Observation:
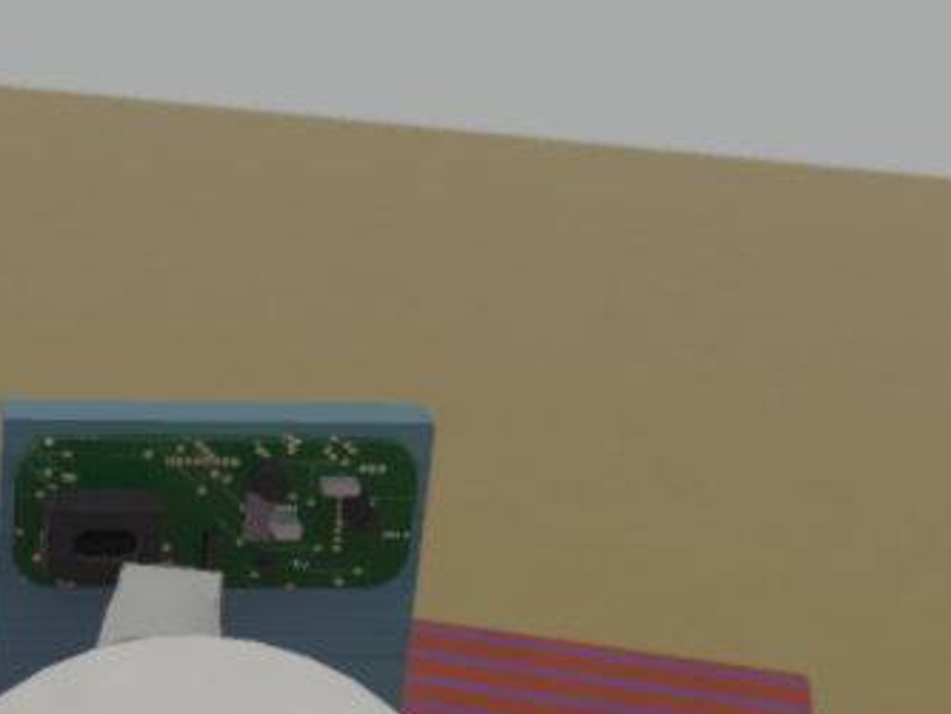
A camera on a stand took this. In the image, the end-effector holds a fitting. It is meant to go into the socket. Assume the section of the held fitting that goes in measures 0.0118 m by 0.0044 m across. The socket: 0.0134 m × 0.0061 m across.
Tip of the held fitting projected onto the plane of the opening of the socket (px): [161, 541]
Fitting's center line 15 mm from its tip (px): [168, 604]
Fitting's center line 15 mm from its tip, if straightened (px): [187, 606]
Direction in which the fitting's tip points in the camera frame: [0.18, -0.34, 0.92]

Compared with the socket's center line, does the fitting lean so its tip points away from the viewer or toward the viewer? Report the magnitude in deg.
7° away

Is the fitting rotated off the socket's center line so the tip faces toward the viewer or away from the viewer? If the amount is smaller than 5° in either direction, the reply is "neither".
Away

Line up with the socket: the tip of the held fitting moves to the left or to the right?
Left
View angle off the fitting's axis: 23°

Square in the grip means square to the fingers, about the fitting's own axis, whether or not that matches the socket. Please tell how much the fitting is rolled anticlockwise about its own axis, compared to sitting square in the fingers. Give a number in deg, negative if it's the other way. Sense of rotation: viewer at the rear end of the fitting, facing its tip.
0
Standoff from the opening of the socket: 17.0 mm

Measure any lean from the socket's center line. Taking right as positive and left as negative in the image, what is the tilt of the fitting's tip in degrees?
13°
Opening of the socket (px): [105, 545]
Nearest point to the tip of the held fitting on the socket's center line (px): [116, 579]
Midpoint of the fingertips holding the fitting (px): [136, 697]
